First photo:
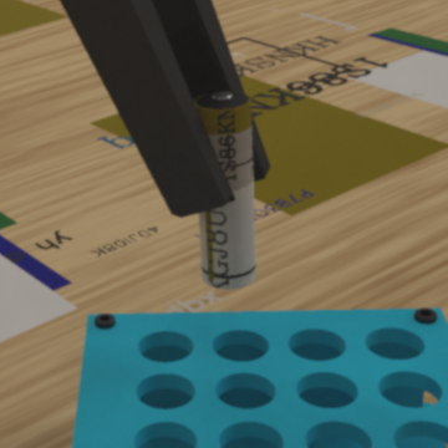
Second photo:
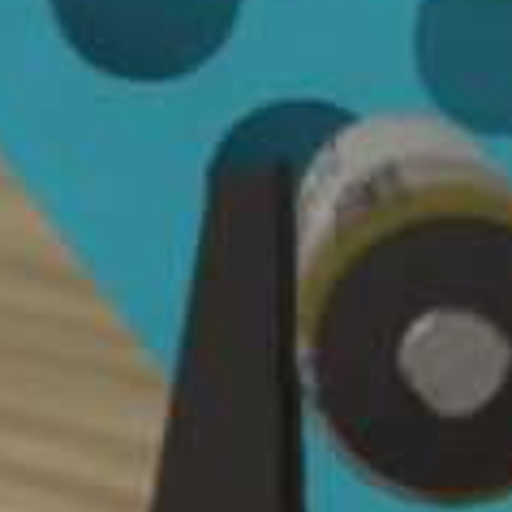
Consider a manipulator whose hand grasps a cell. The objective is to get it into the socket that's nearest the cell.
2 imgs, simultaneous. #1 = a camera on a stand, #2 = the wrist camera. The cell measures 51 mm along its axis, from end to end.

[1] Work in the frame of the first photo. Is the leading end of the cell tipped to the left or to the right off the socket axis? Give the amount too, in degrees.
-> right, 2°
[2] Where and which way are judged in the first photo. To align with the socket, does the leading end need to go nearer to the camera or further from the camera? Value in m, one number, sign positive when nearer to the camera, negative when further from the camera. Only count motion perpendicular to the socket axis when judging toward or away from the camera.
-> -0.006
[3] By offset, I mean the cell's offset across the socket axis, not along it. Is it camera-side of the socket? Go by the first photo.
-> Yes.
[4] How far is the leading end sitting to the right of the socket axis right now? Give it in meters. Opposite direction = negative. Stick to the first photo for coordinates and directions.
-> -0.003
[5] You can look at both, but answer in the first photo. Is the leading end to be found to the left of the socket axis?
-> yes
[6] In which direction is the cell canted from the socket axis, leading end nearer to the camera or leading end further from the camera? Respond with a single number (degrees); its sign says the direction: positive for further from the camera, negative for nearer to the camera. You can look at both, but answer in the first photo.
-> -2
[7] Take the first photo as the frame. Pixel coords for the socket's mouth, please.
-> (240, 345)
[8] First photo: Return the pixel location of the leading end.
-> (228, 277)
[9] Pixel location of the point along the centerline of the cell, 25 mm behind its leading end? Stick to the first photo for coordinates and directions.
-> (225, 192)
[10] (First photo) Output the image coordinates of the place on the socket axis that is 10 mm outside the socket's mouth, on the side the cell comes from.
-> (240, 315)
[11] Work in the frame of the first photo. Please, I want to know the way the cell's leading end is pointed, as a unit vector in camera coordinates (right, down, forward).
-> [0.11, 0.89, 0.44]
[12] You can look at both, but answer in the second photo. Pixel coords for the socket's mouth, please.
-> (300, 195)
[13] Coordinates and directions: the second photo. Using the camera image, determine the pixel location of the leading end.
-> (399, 216)
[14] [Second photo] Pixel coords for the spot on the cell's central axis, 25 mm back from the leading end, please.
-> (420, 272)
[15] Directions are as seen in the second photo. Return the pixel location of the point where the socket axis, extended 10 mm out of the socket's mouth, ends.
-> (301, 205)
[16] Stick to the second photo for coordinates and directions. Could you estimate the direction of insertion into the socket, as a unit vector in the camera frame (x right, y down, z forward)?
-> [0.01, -0.19, 0.98]
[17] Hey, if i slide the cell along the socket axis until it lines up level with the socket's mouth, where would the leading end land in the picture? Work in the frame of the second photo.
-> (379, 190)
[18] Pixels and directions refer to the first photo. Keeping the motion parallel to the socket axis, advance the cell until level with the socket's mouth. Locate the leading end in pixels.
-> (229, 356)
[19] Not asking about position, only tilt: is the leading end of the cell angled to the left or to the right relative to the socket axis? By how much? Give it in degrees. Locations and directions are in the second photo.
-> right, 1°
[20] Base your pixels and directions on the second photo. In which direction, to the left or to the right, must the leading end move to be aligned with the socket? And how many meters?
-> left, 0.007 m
